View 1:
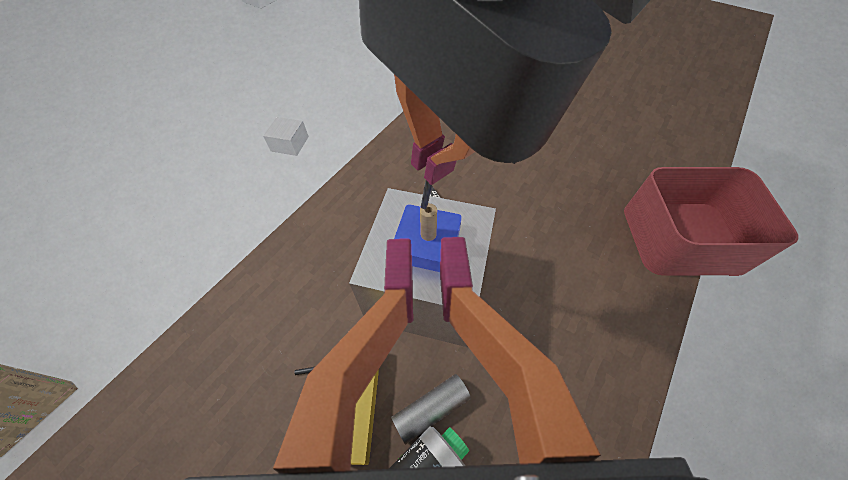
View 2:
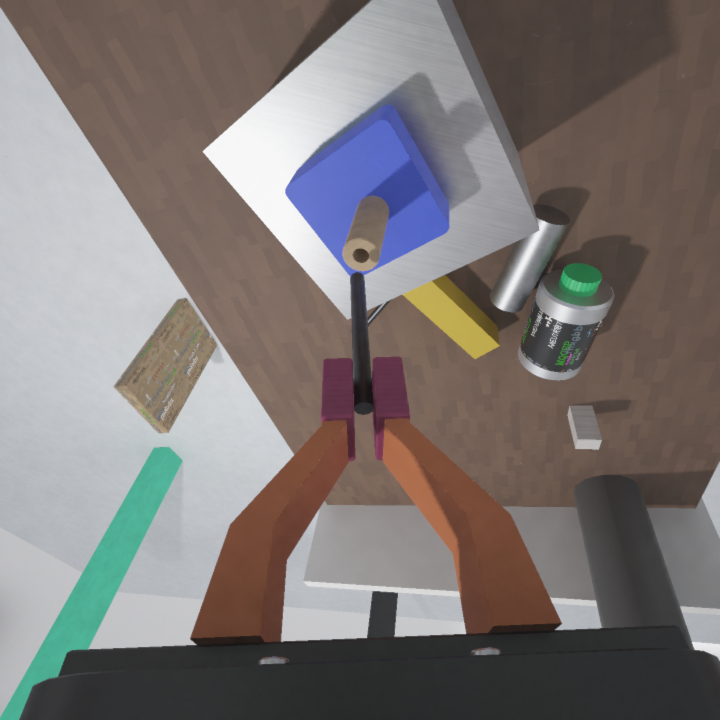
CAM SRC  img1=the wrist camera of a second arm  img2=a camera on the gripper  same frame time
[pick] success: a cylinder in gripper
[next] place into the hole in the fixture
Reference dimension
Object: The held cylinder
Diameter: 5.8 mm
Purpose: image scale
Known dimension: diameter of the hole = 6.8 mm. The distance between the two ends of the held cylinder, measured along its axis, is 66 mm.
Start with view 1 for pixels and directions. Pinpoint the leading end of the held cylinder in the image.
(424, 206)
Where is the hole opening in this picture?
(428, 209)
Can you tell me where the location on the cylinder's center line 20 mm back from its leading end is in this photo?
(426, 193)
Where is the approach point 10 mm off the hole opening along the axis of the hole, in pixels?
(428, 202)
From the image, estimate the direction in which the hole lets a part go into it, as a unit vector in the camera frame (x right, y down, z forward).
[0.01, 0.54, 0.84]
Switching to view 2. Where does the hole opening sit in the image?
(360, 255)
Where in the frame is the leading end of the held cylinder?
(357, 278)
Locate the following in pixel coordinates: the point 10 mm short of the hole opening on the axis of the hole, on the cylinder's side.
(357, 269)
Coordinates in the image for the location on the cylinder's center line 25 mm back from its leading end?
(359, 318)
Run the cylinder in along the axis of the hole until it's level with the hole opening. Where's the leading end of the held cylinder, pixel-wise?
(360, 266)
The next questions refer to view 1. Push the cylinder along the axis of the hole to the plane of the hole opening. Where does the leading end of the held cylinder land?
(424, 212)
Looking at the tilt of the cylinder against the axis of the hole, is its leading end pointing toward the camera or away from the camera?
Away
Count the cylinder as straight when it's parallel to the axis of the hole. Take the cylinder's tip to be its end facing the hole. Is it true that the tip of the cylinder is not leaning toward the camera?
Yes
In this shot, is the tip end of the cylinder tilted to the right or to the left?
It's tilted to the left.
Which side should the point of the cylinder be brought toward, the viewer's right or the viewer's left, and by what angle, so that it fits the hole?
The viewer's right, 7°
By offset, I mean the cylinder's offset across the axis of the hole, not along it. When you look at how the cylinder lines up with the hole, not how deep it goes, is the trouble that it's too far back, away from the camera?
No
